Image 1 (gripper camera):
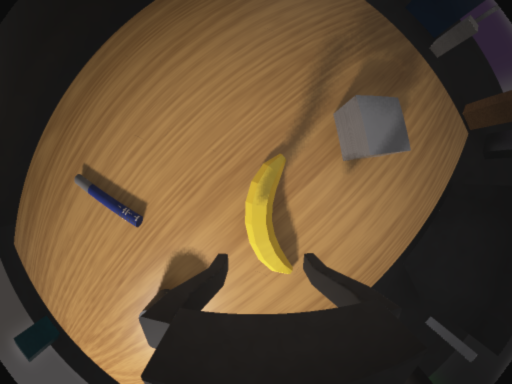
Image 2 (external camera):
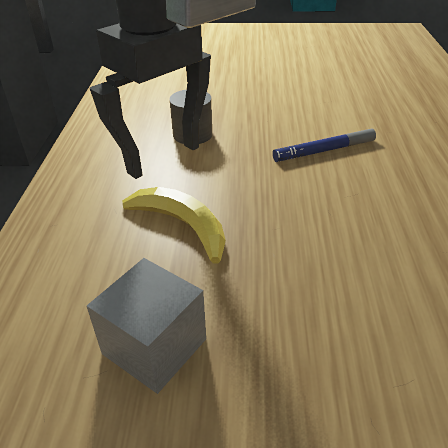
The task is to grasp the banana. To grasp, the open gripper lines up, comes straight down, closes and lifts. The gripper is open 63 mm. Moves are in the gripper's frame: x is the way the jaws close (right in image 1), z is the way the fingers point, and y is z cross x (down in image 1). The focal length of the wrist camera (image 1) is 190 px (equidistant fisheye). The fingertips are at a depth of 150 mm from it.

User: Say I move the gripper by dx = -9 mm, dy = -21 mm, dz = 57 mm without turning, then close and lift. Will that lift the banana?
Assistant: Yes.

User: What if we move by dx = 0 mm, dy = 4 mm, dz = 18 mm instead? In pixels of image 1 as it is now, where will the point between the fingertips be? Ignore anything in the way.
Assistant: (265, 259)

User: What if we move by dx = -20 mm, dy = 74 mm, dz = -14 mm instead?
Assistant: (243, 336)
